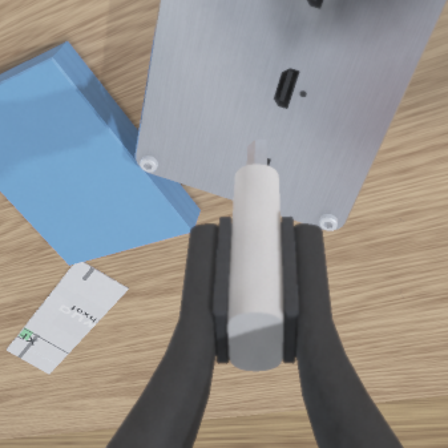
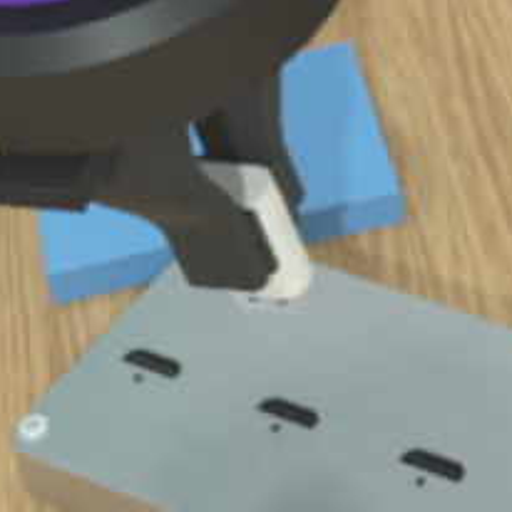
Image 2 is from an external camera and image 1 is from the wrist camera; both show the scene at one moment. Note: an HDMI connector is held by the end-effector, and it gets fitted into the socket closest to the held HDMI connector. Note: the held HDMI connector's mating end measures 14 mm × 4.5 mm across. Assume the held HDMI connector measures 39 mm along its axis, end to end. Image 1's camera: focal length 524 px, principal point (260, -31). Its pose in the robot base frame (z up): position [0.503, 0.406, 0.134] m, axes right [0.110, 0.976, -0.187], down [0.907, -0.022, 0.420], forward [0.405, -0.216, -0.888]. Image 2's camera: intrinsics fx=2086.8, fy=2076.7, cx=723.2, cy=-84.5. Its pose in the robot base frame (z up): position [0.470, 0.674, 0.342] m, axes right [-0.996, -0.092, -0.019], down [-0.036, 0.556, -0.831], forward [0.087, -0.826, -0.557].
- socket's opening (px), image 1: (285, 88)
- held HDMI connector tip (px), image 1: (257, 160)
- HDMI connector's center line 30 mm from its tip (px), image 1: (256, 289)
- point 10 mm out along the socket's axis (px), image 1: (280, 111)
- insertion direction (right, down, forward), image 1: [0.19, -0.42, 0.89]
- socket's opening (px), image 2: (289, 411)
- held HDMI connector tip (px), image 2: (277, 304)
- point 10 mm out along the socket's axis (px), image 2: (283, 377)
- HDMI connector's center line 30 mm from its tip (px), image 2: (235, 212)
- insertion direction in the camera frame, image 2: [0.02, 0.83, 0.56]
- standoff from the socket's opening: 28.4 mm
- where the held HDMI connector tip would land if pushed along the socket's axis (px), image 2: (296, 402)
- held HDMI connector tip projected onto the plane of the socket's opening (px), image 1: (276, 86)
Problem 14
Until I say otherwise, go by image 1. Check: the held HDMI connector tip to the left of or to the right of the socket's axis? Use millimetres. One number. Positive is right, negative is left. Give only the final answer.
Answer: -2.7
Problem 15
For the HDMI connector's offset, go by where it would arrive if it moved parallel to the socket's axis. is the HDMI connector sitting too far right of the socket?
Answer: no
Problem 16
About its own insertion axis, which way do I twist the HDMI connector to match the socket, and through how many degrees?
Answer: Clockwise, through 13 degrees.
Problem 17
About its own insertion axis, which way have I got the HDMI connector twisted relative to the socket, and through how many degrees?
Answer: Counterclockwise, through 13 degrees.
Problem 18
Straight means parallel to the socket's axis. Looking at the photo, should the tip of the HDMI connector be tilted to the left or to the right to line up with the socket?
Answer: To the right.
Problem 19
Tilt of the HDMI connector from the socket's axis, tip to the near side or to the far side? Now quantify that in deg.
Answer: near side, 2°
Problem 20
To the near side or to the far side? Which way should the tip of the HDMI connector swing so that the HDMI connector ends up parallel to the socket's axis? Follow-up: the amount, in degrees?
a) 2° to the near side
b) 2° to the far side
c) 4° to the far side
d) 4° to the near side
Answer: b
